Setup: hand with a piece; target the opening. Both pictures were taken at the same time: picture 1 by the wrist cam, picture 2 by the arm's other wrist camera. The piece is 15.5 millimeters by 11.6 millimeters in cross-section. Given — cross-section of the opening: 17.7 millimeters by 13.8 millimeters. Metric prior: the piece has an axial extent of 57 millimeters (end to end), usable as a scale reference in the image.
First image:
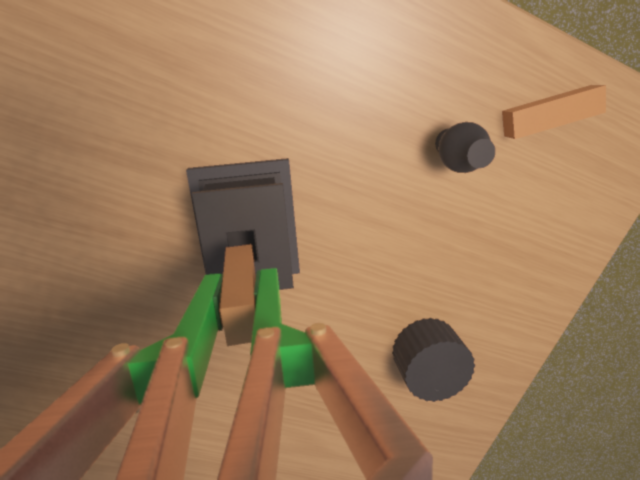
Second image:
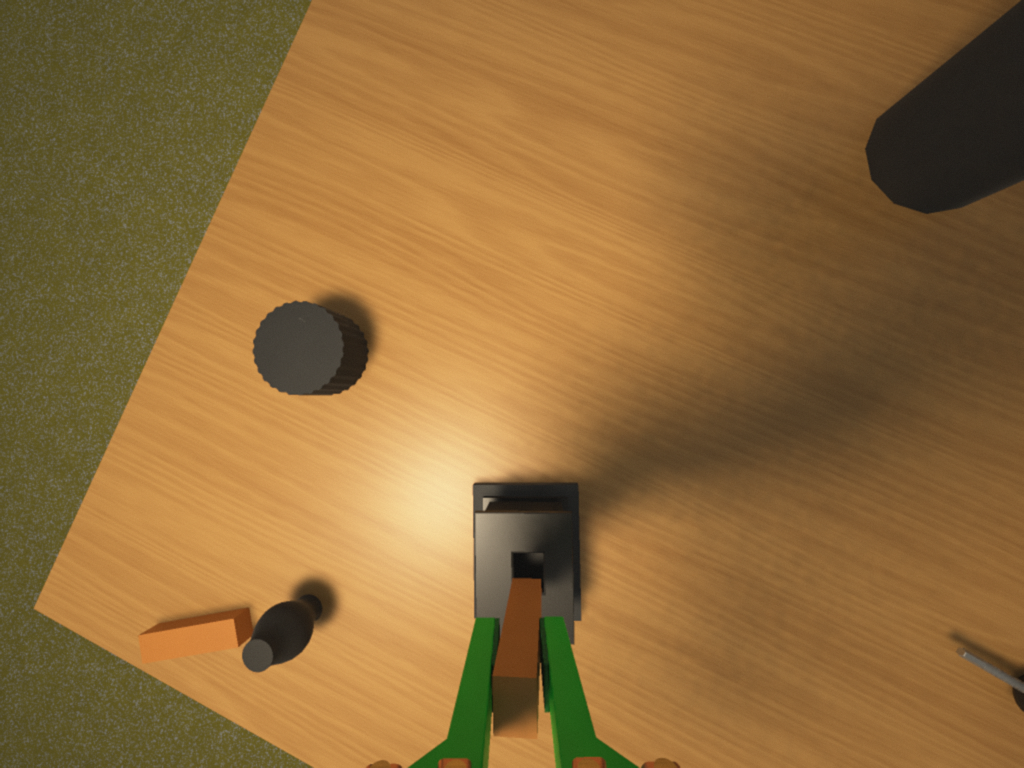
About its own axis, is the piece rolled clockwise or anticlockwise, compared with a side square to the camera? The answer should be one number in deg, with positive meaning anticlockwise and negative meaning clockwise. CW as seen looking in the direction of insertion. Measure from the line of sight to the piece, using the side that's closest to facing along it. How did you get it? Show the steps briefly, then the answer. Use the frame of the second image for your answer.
Across its leading end, its midline runs from (512, 597) to (541, 598)
Square to the camera, that would run from (512, 595) to (541, 600)
So it's rolled about 7° anticlockwise
Answer: 7
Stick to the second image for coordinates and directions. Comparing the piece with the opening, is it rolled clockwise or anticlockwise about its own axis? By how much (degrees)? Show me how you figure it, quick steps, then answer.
Across its leading end, its midline runs from (512, 597) to (541, 598)
Matched to the opening, that would run from (512, 597) to (541, 598)
So it's rolled about 0°
Answer: 0 degrees
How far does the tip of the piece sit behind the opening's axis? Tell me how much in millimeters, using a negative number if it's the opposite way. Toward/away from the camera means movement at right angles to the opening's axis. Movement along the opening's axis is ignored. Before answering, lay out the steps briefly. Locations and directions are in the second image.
The second image: leading end at (527, 598), opening at (528, 573)
The first image: leading end at (240, 261), opening at (242, 248)
Let g be the gap along the axis, d the offset away from the second image's camera, and s the offset to the right in the second image
s ≈ 0.1 mm
In the second image it looks 9.0 mm out along the axis: 0.4 g + 0.91 d = 9.0
In the first image it looks 6.1 mm out along the axis: 0.38 g - 0.92 d + 0.1 s = 6.1
Solving: g = 19.4 mm, d = 1.4 mm
Answer: 1.4
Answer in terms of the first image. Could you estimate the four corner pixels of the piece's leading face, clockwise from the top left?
(226, 247), (251, 244), (255, 274), (230, 277)
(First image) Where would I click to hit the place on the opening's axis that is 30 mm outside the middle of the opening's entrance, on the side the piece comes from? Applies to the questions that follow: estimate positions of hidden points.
(240, 273)
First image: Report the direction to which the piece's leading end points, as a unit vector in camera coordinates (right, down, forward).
[-0.17, -0.36, 0.92]
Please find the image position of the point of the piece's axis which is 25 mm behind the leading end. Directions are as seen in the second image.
(522, 635)
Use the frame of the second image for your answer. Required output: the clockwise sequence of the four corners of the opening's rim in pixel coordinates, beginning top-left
(512, 553), (543, 553), (543, 593), (513, 592)
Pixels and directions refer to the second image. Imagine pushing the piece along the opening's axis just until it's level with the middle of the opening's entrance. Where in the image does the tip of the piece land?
(528, 576)
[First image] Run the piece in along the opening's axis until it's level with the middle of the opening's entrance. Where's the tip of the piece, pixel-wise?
(242, 246)
